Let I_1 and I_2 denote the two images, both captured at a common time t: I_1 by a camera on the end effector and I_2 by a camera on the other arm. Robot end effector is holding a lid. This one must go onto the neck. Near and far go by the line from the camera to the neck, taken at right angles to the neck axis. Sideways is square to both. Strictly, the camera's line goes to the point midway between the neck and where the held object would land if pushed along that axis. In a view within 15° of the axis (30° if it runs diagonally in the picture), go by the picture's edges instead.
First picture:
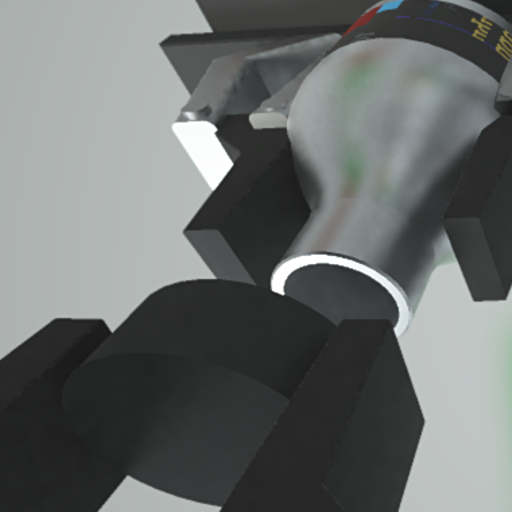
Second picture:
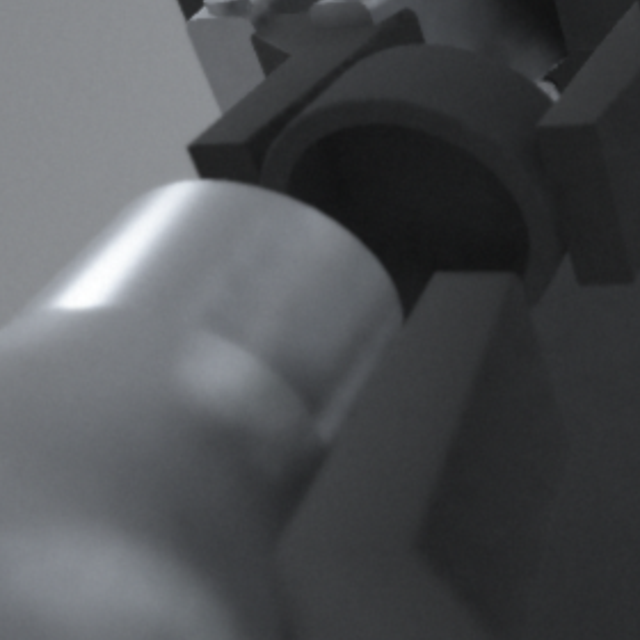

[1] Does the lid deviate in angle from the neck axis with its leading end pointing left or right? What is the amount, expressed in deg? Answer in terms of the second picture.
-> 3° left
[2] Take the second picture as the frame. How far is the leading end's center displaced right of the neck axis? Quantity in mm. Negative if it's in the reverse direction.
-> 6.6
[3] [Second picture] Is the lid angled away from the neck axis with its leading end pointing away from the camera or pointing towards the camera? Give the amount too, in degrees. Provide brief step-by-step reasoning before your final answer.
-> Leading end at (409, 228)
10 mm back along its center line: (451, 174)
If it were straight, that would be at (448, 167)
The difference has a component of 4.1 px away from the camera
At about 7.61 px/mm, that's 4.1 / 7.61 = 0.5 mm
Its tail end leans asin(0.5 / 10) = 3° that way, so its leading end points towards the camera
Answer: 3° towards
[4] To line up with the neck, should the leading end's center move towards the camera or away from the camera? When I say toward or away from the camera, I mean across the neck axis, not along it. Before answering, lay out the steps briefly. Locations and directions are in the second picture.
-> The second picture: leading end at (409, 228), neck at (261, 289)
The first picture: leading end at (258, 362), neck at (342, 303)
Let g be the gap along the axis, d the offset away from the second picture's camera, and s the offset to the right in the second picture
s ≈ 6.6 mm
In the second picture it looks 10.9 mm out along the axis: 0.76 g - 0.64 d + 0.03 s = 10.9
In the first picture it looks -5.2 mm across the axis (right is positive): -0.99 d + 0.16 s = -5.2
Solving: g = 19.4 mm, d = 6.3 mm
Answer: Towards
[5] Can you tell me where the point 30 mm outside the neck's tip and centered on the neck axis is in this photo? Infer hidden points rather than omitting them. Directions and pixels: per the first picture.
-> (248, 479)
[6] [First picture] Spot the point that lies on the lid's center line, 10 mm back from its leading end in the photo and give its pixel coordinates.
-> (213, 427)
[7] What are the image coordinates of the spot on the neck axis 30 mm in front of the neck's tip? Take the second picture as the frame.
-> (417, 86)
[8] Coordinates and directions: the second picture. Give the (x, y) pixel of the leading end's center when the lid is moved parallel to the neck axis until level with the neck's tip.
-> (313, 376)
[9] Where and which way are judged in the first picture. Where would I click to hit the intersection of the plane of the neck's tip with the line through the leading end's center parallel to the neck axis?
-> (321, 258)
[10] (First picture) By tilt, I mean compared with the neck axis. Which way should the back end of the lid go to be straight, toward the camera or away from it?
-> Away from the camera, by 3°.
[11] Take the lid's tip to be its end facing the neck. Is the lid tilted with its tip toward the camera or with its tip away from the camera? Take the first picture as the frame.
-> It's tilted 3° with its tip away from the camera.
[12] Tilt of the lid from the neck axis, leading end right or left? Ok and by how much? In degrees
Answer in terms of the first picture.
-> 3° right
